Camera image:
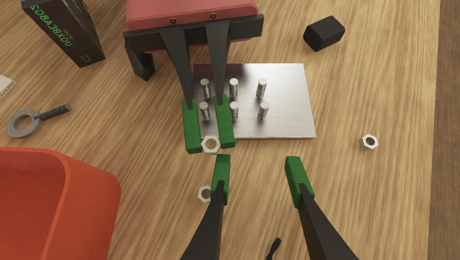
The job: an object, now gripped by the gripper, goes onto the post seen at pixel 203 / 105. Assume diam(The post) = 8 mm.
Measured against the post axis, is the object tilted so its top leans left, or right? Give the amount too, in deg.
Can't tell exactly from this view: probably between 17 deg left and 12 deg right. A closer look or another angle would help.
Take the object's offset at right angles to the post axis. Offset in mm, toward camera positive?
41.0 mm
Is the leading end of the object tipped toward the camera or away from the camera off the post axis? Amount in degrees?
Can't tell exactly from this view: probably between 14 deg toward and 15 deg away. A closer look or another angle would help.
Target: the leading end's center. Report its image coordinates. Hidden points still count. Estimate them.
(211, 147)
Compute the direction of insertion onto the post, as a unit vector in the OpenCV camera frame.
[0.00, 0.39, 0.92]
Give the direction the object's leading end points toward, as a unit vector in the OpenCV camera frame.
[-0.03, 0.40, 0.92]
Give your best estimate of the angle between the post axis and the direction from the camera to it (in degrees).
30 deg
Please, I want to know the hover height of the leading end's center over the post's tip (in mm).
8.6 mm
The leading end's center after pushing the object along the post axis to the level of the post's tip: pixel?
(212, 150)
